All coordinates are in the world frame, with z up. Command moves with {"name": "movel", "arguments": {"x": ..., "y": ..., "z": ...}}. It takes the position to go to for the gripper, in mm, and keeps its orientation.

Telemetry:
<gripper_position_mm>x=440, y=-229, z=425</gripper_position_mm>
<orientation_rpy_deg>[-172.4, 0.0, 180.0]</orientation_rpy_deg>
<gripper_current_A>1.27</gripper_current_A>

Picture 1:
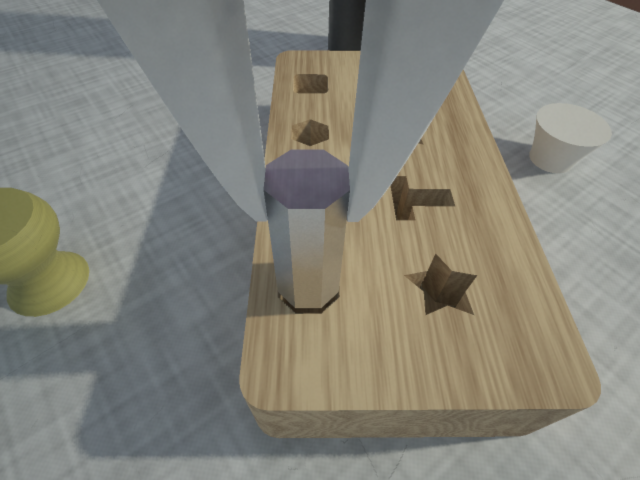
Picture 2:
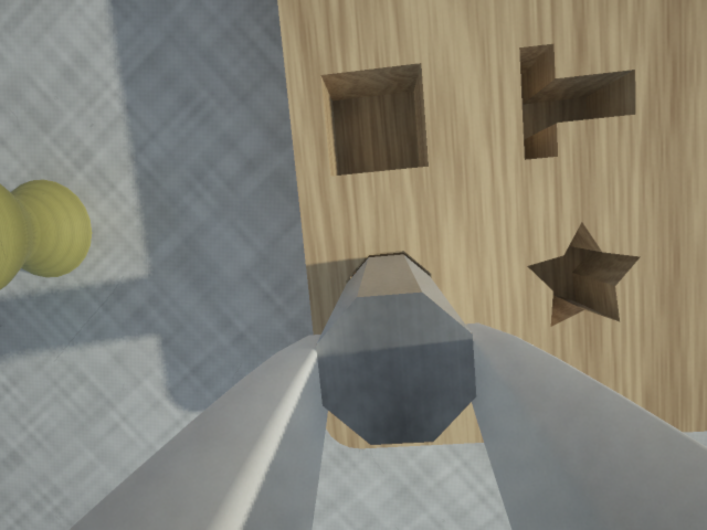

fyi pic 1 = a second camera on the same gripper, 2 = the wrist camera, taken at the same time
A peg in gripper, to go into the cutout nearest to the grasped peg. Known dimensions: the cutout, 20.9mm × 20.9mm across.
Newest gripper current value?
1.27 A
